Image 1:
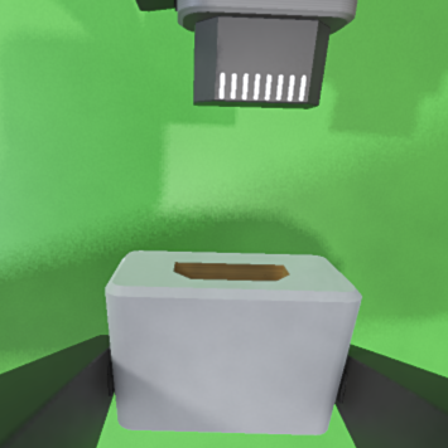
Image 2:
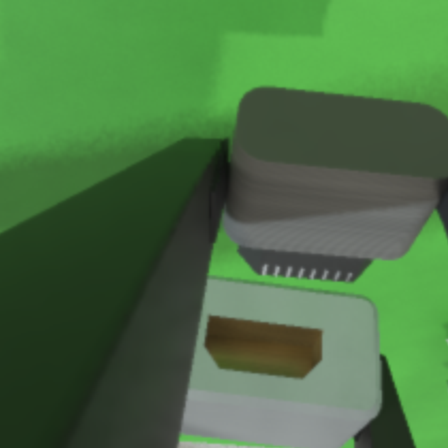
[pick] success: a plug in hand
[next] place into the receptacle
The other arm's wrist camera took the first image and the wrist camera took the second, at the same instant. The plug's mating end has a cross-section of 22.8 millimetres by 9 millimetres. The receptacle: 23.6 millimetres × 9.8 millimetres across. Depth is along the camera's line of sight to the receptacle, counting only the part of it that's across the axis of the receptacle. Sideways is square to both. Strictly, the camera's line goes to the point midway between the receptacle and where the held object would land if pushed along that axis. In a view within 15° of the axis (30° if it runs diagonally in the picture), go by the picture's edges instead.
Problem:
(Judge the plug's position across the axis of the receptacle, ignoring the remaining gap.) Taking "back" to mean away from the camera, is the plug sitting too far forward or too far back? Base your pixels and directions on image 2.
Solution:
too far back

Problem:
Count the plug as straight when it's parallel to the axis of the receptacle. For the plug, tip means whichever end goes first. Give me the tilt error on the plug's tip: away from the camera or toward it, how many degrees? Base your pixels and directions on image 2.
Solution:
Toward the camera, 1.7°
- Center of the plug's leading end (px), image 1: (255, 105)
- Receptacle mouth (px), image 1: (231, 271)
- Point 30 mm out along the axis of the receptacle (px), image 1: (243, 103)
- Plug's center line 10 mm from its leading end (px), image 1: (261, 38)
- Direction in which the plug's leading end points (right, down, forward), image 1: [-0.02, 0.91, 0.41]
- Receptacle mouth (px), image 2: (263, 347)
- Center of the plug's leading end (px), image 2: (304, 253)
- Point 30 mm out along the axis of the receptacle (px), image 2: (284, 289)
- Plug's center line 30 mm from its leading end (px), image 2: (342, 149)
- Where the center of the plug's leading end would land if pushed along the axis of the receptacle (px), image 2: (280, 316)
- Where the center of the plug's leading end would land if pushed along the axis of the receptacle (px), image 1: (242, 261)

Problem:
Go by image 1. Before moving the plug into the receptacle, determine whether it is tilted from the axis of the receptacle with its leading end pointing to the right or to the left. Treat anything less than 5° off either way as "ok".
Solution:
ok
